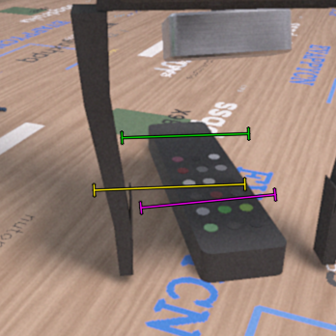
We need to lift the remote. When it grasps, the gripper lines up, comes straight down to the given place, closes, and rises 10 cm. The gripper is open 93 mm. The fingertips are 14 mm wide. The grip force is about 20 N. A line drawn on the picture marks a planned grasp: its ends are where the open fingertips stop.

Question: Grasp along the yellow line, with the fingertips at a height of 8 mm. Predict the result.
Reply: It's held firmly, and lifts cleanly.
